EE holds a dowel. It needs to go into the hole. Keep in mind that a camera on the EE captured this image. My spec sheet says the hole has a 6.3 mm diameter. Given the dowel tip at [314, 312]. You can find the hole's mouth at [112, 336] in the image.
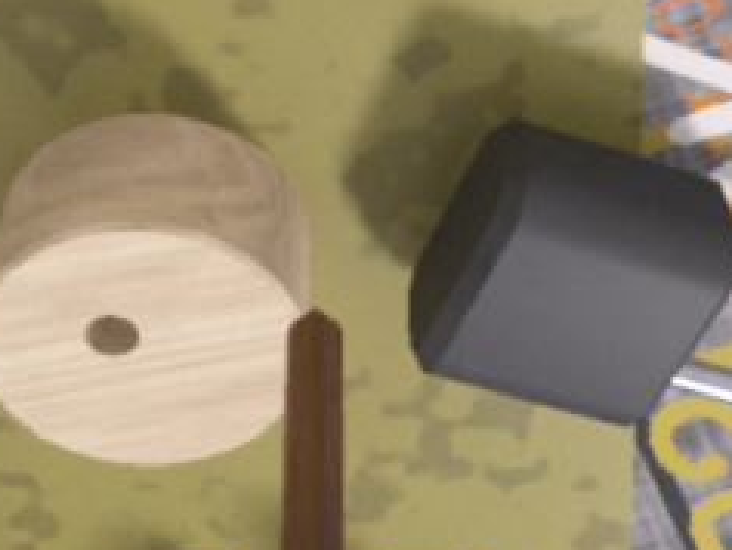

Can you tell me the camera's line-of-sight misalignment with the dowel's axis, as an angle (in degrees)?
43
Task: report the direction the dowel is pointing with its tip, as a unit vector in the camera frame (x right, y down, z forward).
[-0.01, -0.55, 0.84]
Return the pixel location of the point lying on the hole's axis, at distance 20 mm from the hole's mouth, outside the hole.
[90, 473]
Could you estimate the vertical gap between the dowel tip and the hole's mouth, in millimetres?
9
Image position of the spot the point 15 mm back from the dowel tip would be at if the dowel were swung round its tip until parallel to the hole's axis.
[313, 419]
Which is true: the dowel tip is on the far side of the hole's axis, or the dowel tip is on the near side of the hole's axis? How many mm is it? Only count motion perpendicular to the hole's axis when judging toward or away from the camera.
14 mm to the near side
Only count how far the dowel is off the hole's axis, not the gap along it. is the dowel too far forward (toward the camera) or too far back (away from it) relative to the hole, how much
too far forward, 14 mm
